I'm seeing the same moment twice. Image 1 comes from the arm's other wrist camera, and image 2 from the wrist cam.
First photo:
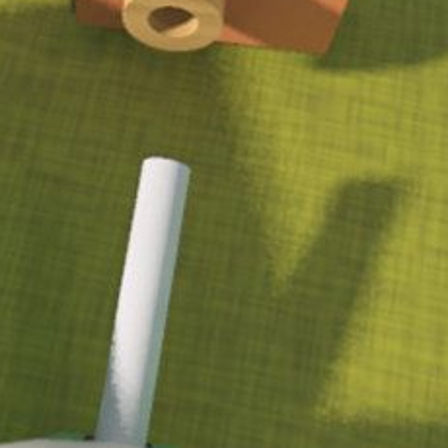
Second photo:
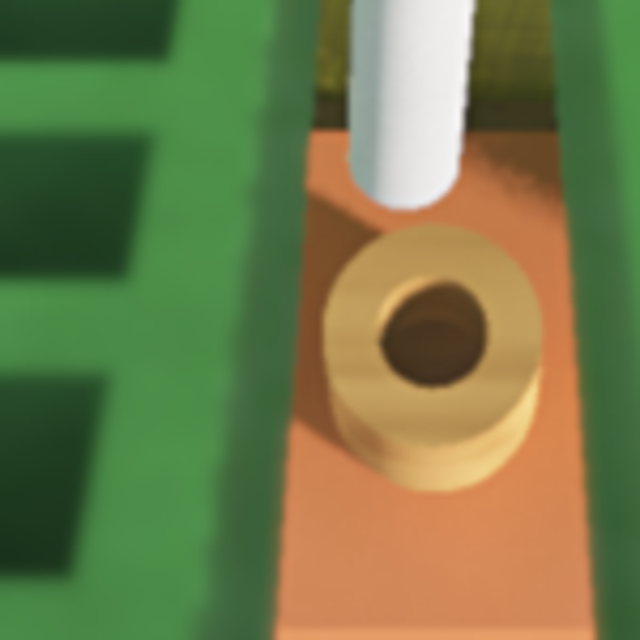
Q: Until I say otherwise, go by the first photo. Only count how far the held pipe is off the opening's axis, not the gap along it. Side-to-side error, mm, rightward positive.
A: 2.4 mm
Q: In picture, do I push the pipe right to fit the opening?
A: No
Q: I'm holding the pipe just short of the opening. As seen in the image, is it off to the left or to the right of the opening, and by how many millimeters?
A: To the right, 2.4 mm
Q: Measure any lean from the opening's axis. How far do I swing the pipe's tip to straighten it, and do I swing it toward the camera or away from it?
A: 11°, away from the camera
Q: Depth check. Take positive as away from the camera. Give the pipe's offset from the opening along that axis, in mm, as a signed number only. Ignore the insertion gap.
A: +4.0
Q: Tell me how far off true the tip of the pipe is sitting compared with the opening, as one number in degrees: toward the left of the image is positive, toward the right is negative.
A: -3°
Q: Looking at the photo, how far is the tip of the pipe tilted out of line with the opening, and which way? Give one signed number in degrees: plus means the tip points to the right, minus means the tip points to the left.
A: 3°
